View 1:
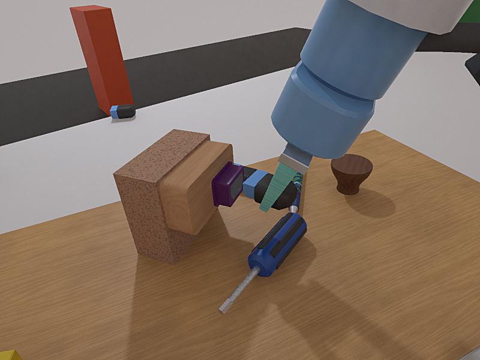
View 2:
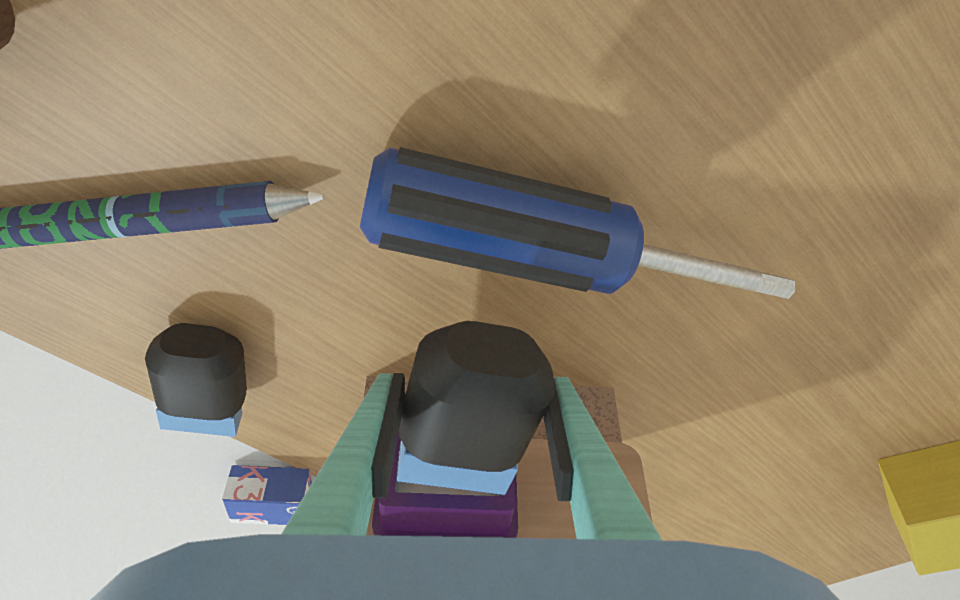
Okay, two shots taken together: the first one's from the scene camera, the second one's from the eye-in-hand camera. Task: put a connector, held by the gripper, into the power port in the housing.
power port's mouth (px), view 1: (237, 186)
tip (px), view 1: (250, 183)
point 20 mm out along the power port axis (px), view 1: (259, 191)
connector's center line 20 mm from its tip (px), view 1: (272, 190)
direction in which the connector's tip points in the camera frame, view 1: [-0.84, -0.28, 0.46]
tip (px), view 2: (452, 457)
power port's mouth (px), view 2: (448, 464)
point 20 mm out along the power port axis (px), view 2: (452, 414)
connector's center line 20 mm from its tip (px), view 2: (472, 403)
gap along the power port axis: 12.4 mm
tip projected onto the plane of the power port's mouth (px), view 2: (450, 487)
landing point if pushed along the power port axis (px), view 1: (236, 180)
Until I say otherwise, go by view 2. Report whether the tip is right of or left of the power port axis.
right
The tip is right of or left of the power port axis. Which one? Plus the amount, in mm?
right, 0.7 mm
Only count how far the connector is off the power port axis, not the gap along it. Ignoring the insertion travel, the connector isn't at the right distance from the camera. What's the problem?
It's too close to the camera.
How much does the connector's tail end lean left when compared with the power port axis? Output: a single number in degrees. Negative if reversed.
-9
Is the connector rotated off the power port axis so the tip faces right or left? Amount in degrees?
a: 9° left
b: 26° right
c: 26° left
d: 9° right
a
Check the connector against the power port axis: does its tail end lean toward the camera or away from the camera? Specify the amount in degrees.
away, 1°
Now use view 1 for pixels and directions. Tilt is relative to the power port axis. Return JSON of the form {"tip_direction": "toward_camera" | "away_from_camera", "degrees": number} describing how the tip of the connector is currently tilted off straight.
{"tip_direction": "away_from_camera", "degrees": 7}
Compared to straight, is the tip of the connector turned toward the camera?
No
